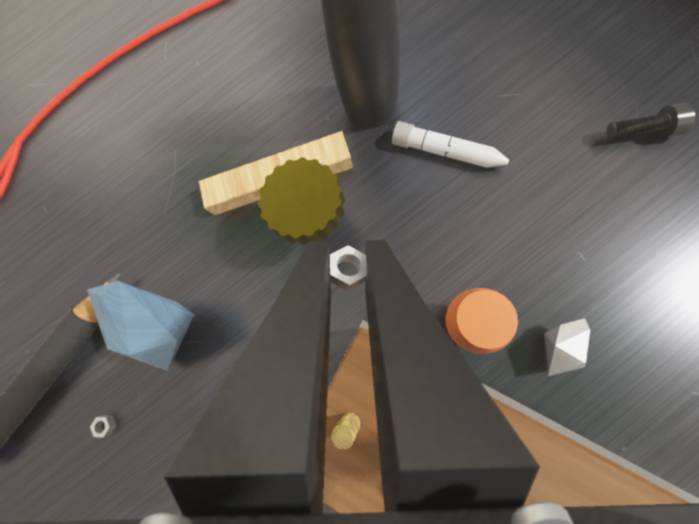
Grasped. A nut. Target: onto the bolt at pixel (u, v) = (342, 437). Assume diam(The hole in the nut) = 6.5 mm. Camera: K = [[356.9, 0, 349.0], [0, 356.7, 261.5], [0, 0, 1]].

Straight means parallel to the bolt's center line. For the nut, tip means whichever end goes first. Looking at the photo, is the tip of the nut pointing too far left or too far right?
It's pointing too far left.
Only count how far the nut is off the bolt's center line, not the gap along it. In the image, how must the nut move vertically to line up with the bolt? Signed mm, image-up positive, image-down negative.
-42.0 mm
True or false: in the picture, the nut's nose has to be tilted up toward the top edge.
True
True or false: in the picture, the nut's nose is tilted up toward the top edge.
False
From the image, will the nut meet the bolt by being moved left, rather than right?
Yes
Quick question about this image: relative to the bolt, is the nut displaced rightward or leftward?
It's displaced rightward.
